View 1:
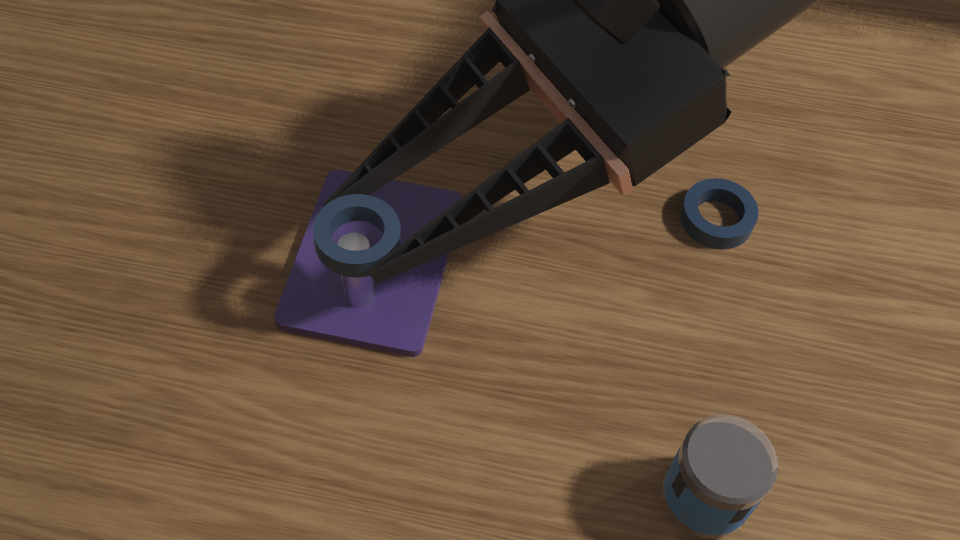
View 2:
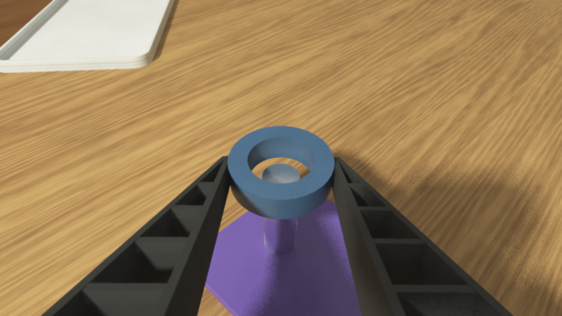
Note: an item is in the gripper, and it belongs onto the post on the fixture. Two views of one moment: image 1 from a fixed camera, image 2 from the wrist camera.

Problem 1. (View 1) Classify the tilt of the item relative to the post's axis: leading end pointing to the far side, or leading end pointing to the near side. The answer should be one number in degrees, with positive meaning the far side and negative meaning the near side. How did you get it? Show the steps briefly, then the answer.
If it were straight, the item would be seen about 35° from end-on
It's seen about 36° from end-on
Its top leans 36 - 35 = 1° to the far side, so its leading end points to the near side
Final answer: -1
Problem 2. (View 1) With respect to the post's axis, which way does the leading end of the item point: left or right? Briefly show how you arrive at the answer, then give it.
Leading end at (357, 242)
10 mm back along its center line: (357, 230)
If it were straight, that would be at (356, 230)
The difference has a component of 0.7 px right
At about 2.07 px/mm, that's 0.7 / 2.07 = 0.3 mm
Its top leans asin(0.3 / 10) = 2° that way, so its leading end points left
Final answer: left
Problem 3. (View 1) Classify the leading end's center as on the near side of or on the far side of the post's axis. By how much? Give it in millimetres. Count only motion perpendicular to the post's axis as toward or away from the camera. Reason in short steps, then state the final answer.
View 1: leading end at (357, 242), post at (353, 245)
View 2: leading end at (280, 179), post at (280, 176)
Let g be the gap along the axis, d the offset away from view 1's camera, and s the offset to the right in view 1
s ≈ 2.5 mm
In view 1 it looks 1.4 mm out along the axis: 0.57 g + 0.82 d = 1.4
In view 2 it looks -1.3 mm out along the axis: 0.72 g - 0.26 d - 0.64 s = -1.3
Solving: g = 0.8 mm, d = 1.1 mm
Final answer: far side, 1.1 mm
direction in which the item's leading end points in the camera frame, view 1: [-0.06, 0.56, 0.83]
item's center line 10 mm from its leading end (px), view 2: (281, 161)
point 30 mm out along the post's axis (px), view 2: (281, 118)
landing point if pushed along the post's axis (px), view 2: (280, 180)
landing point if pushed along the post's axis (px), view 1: (357, 243)
